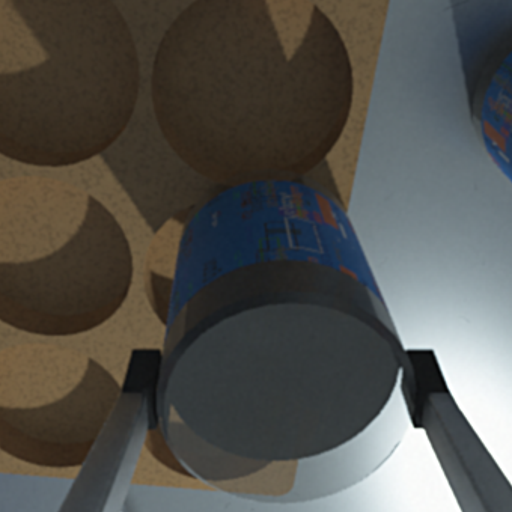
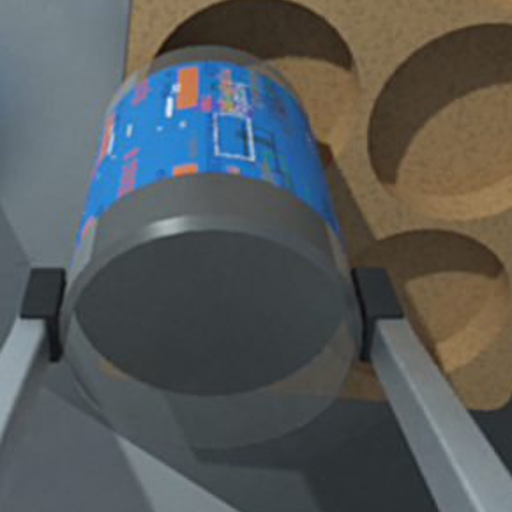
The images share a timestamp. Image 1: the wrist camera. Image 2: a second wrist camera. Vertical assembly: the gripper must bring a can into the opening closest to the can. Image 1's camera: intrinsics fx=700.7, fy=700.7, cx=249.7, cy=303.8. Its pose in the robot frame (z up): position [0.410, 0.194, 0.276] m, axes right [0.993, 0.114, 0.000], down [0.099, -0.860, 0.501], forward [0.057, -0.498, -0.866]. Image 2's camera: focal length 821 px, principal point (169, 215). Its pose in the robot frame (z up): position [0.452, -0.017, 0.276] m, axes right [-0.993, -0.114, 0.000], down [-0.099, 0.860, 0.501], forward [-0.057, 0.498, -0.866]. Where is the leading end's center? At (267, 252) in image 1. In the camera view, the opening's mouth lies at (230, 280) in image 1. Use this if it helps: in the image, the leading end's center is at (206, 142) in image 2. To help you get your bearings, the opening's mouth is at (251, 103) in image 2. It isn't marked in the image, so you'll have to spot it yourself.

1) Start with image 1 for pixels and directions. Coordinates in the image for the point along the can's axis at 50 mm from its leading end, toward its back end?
(275, 321)

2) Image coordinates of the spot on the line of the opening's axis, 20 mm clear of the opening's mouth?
(229, 307)

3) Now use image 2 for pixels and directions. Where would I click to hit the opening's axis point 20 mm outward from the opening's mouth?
(257, 131)

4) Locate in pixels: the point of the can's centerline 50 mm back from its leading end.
(207, 233)

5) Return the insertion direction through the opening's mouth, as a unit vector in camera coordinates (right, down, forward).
[0.00, -0.50, 0.87]

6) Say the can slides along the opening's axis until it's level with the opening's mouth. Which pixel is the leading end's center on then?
(205, 140)

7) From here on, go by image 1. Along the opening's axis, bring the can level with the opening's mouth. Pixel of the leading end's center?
(267, 250)

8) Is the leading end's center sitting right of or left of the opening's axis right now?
Right

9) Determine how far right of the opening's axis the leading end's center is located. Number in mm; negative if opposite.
13.1

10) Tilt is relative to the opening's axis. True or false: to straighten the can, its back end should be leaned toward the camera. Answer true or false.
false

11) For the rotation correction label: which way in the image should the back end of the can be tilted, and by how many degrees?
Left, 2°

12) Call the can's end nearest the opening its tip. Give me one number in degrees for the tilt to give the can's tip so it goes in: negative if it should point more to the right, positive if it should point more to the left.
-2°

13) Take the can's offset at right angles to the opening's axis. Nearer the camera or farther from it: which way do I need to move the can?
Farther from it.

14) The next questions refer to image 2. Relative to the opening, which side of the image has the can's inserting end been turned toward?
Right

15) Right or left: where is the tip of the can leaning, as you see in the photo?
right

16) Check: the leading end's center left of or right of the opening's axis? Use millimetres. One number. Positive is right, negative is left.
-15.0
